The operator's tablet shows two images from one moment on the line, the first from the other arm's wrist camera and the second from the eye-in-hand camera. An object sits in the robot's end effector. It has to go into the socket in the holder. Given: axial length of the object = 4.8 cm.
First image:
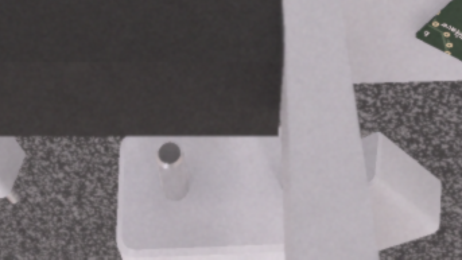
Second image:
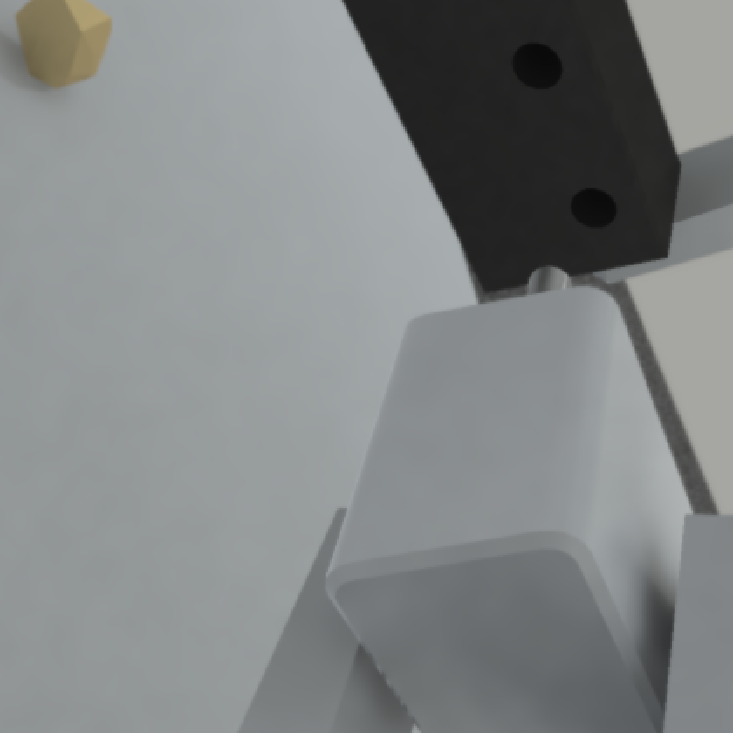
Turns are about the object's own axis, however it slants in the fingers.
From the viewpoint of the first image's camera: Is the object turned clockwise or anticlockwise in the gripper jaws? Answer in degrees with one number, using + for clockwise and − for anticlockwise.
+12
